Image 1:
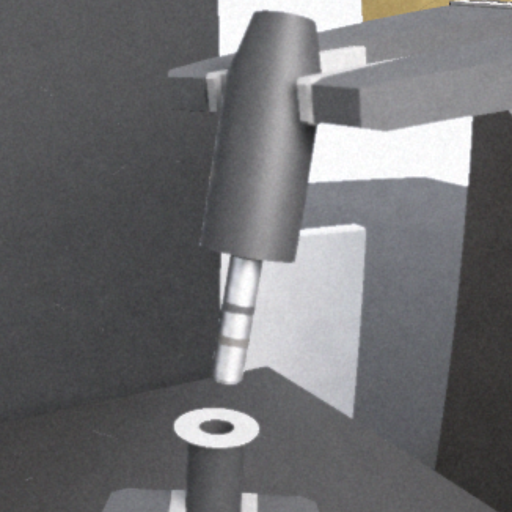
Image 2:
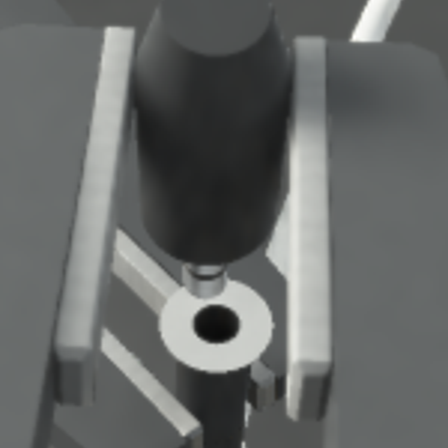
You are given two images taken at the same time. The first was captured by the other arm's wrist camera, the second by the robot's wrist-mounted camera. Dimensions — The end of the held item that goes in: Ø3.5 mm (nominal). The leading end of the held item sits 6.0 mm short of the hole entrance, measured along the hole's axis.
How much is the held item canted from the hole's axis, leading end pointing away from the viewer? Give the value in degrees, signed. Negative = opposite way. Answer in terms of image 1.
-8
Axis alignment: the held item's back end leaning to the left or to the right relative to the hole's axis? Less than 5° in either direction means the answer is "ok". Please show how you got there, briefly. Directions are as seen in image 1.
Leading end at (225, 381)
30 mm back along its center line: (271, 100)
If it were straight, that would be at (234, 96)
The difference has a component of 38.5 px to the right
At about 10.09 px/mm, that's 38.5 / 10.09 = 3.8 mm
Its back end leans asin(3.8 / 30) = 7° that way, so its leading end points to the left
Answer: right
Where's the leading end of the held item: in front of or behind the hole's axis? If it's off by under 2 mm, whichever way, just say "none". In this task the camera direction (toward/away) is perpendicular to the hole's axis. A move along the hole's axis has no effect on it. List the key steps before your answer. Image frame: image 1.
Image 1: leading end at (225, 381), hole at (216, 427)
Image 2: leading end at (205, 282), hole at (216, 324)
Let g be the gap along the axis, d the offset away from image 1's camera, and s the offset to the right in image 1
s ≈ 0.8 mm
In image 1 it looks 5.0 mm out along the axis: 0.89 g + 0.45 d = 5.0
In image 2 it looks 3.4 mm out along the axis: 0.55 g - 0.61 d - 0.57 s = 3.4
Solving: g = 6.1 mm, d = -0.9 mm
Answer: none
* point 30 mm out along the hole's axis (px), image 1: (225, 155)
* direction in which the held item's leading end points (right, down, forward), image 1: [-0.14, 0.94, 0.32]
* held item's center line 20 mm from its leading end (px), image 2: (210, 164)
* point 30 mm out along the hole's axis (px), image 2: (231, 85)
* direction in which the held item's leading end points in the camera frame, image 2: [0.06, 0.62, 0.79]
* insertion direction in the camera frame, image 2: [0.04, 0.75, 0.66]
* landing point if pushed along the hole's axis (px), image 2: (202, 322)
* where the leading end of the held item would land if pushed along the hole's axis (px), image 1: (223, 430)
